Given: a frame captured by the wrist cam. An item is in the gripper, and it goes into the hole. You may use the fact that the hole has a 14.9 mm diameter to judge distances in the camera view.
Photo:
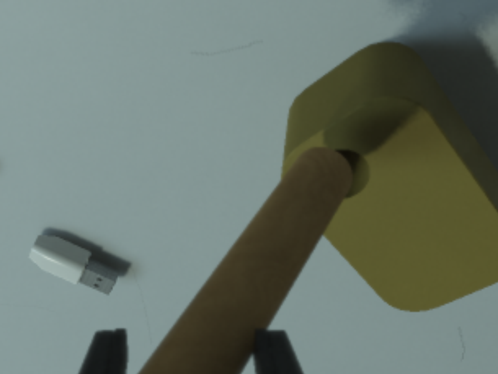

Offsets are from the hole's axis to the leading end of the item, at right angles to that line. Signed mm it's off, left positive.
4 mm

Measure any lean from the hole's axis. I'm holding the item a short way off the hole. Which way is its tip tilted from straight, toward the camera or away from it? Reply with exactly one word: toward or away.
away

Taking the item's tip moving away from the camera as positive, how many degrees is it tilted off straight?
5°

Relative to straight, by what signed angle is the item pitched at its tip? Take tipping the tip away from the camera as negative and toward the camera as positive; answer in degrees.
-5°

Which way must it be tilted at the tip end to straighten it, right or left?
left

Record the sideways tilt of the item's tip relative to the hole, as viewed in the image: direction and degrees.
Right, 17°

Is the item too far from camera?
No

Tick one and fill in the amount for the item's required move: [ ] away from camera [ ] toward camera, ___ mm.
Away from camera, 10 mm

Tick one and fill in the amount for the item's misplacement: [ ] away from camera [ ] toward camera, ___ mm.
Toward camera, 10 mm
